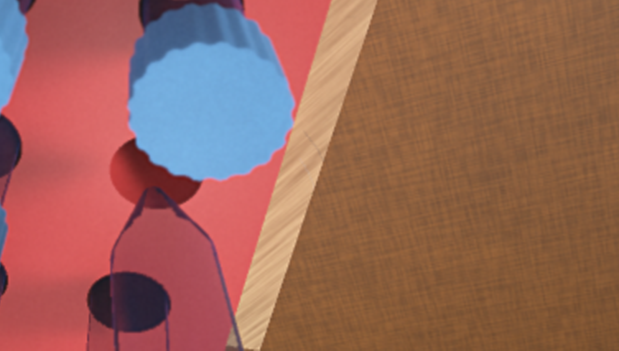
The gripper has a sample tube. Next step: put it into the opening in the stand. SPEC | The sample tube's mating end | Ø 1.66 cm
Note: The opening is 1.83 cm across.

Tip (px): [153, 196]
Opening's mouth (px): [156, 172]
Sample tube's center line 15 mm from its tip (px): [163, 261]
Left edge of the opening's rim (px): [109, 172]
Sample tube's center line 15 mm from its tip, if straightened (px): [155, 267]
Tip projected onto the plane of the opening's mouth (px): [152, 160]
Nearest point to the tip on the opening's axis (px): [157, 209]

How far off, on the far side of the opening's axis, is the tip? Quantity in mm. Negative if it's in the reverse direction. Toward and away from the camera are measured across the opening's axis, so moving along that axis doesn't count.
-2.9

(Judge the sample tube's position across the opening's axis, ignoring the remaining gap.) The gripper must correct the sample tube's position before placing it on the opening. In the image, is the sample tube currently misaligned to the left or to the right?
To the left

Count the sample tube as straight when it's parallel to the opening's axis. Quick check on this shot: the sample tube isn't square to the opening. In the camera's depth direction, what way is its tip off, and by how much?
Away from the camera, 4°

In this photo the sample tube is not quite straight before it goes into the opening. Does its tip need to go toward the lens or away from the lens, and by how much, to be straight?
Toward the lens, 4°

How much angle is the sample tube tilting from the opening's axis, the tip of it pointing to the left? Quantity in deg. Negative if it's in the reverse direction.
5

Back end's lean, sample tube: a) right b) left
a
